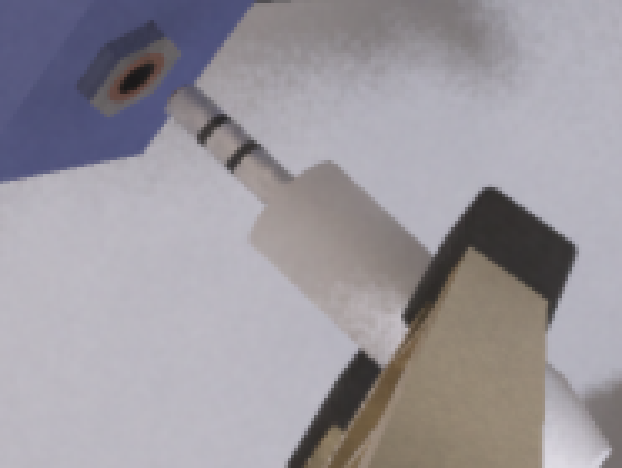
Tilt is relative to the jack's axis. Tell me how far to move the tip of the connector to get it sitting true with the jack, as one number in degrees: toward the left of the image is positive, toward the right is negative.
-2.3°

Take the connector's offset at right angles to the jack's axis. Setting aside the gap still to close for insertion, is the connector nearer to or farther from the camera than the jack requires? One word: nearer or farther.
farther

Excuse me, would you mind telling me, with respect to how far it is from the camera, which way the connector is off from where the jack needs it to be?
Too far from the camera

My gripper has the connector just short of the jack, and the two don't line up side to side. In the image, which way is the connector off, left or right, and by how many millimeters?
Right, 1 mm

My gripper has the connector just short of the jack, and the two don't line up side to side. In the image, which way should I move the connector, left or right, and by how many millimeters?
Left, 1 mm

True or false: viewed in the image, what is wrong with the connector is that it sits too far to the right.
True
